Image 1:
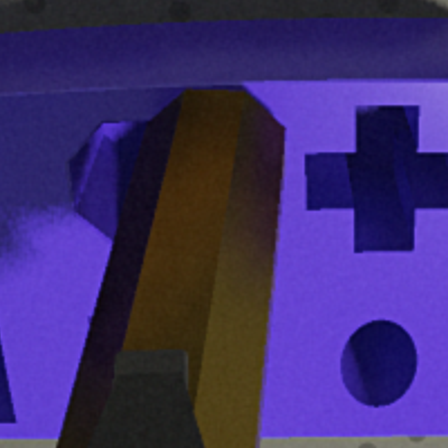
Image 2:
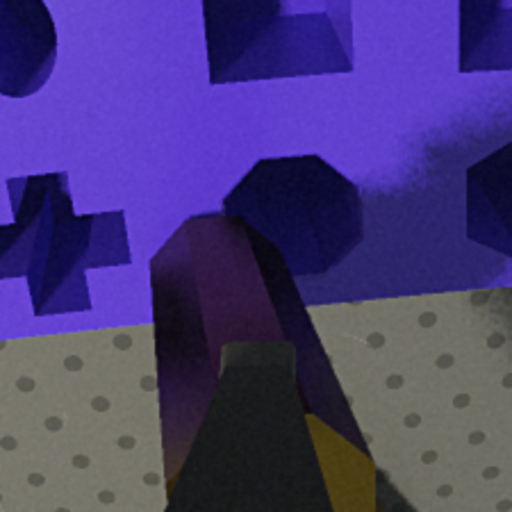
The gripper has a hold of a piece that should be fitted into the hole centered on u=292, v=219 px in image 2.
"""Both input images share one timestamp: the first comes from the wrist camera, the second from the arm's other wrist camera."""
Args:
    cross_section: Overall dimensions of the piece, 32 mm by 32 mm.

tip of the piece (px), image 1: (216, 149)
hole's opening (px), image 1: (137, 186)
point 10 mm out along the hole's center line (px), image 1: (132, 203)
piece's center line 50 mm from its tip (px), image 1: (191, 287)
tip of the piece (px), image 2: (216, 280)
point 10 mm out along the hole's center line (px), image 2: (296, 238)
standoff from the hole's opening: 0.6 cm
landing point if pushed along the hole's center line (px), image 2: (215, 268)
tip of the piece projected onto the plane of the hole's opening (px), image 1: (217, 139)
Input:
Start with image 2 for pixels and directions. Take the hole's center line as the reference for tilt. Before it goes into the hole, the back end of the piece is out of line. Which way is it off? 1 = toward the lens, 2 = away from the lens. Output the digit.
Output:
1
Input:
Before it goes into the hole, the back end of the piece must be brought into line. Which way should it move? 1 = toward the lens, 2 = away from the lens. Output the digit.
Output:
2
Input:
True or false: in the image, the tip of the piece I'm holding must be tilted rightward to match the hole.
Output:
True
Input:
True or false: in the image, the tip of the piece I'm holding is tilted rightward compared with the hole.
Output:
False
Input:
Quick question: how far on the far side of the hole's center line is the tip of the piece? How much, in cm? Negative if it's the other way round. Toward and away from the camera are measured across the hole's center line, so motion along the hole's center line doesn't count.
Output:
1.1
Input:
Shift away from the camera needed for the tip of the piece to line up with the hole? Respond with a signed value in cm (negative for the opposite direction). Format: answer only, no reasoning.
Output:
-1.1
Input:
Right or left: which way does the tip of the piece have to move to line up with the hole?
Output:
right
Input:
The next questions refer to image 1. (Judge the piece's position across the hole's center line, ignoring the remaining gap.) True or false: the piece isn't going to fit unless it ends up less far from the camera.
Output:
False
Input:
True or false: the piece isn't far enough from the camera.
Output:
True
